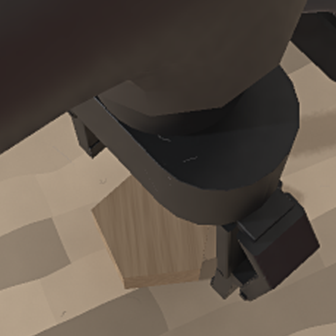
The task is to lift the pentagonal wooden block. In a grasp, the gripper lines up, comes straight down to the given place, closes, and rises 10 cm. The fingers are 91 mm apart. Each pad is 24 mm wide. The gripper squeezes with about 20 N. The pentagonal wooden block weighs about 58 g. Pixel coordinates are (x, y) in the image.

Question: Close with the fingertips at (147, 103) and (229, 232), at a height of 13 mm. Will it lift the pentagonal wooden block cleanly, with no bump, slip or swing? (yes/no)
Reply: no
